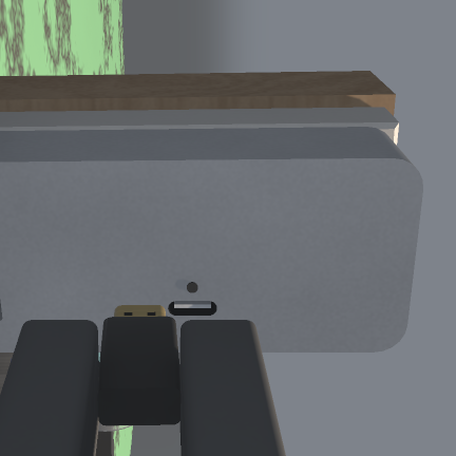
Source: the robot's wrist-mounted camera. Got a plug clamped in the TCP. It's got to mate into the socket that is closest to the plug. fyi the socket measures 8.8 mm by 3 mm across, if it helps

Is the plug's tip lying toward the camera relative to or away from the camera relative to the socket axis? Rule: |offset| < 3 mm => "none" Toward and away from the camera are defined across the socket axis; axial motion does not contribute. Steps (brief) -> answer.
Tip at (139, 311), socket at (192, 308)
Gap along the axis ≈ 11.7 mm
Pushed straight in, it lands at (143, 278)
Its miss has a component of 27.1 px toward the camera
Scale that way ≈ 4.98 px/mm
Offset = 27.1 / 4.98 = 5.4 mm
=> Toward

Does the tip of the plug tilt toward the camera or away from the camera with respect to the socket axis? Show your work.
Tip at (139, 311)
20 mm back along its center line: (139, 378)
If it were straight, that would be at (131, 382)
The difference has a component of 4.4 px toward the camera
At about 6.1 px/mm, that's 4.4 / 6.1 = 0.7 mm
Its tail end leans asin(0.7 / 20) = 2° that way, so its tip points away from the camera
=> Away

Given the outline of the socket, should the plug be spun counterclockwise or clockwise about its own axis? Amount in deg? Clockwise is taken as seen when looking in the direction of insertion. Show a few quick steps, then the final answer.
Across its tip, its midline runs from (114, 311) to (165, 311)
Matched to the socket, that would run from (114, 312) to (165, 310)
So it's rolled about 1° clockwise
=> 1° counterclockwise

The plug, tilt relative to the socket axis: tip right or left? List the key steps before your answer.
Tip at (139, 311)
20 mm back along its center line: (139, 378)
If it were straight, that would be at (131, 382)
The difference has a component of 8.0 px right
At about 7.23 px/mm, that's 8.0 / 7.23 = 1.1 mm
Its tail end leans asin(1.1 / 20) = 3° that way, so its tip points left
=> Left

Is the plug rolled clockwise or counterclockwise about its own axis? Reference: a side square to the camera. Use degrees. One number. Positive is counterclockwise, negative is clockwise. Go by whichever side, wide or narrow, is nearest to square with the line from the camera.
1

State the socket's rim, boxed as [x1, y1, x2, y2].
[168, 300, 216, 315]

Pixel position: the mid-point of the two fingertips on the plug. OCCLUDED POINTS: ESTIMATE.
(139, 365)

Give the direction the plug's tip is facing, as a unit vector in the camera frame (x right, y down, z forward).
[-0.02, -0.35, 0.94]

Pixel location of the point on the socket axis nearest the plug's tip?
(192, 343)
